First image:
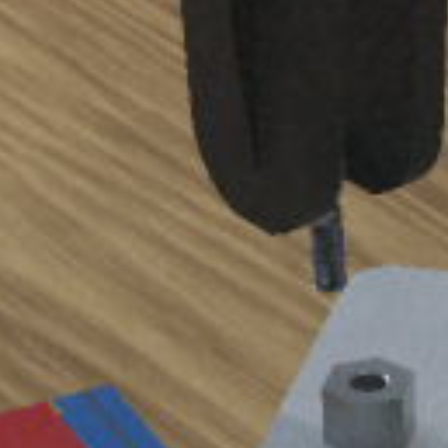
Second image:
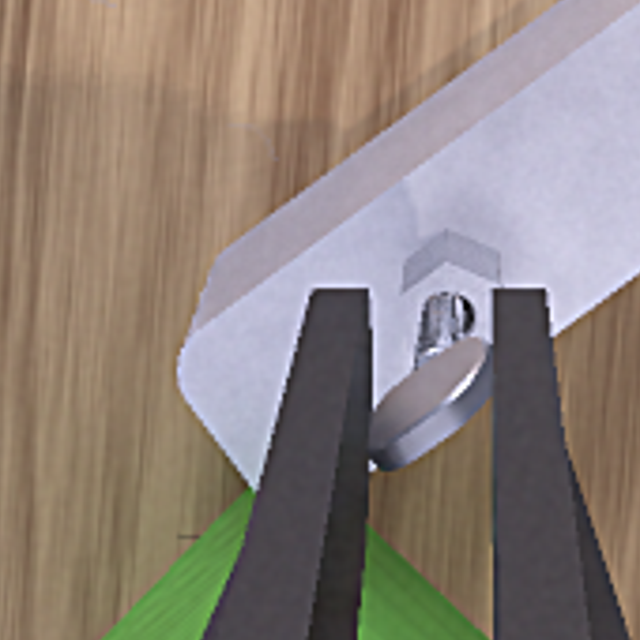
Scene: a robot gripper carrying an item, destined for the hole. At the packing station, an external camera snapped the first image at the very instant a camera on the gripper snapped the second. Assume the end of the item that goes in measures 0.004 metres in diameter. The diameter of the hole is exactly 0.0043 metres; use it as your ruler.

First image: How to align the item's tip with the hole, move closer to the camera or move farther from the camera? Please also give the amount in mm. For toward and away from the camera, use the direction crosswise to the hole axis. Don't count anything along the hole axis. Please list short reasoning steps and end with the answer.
The first image: leading end at [329, 285], hole at [368, 381]
The second image: leading end at [443, 311], hole at [452, 317]
Let g be the gap along the axis, d the offset away from the first image's camera, and s the offset to the right in the first image
s ≈ -4.2 mm
In the first image it looks 11.3 mm out along the axis: 0.86 g + 0.51 d = 11.3
In the second image it looks -0.5 mm out along the axis: 0.45 g - 0.72 d + 0.53 s = -0.5
Solving: g = 10.6 mm, d = 4.2 mm
=> Closer, 4.2 mm
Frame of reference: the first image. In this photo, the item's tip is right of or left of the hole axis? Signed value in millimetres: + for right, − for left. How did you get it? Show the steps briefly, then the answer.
Leading end at [329, 285], hole at [368, 381]
Gap along the axis ≈ 10.6 mm
Pushed straight in, it lands at [332, 363]
Its miss has a component of 35.4 px left
Scale that way ≈ 8.54 px/mm
Offset = 35.4 / 8.54 = 4.1 mm
=> -4.1
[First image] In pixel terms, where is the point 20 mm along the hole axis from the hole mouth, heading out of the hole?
[364, 230]
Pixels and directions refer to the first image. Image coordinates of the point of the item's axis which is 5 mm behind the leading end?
[327, 248]
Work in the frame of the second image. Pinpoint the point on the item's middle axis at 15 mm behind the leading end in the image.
[430, 401]
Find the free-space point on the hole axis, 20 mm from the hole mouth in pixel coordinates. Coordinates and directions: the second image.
[449, 431]
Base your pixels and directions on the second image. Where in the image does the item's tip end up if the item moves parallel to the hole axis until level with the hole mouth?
[446, 259]
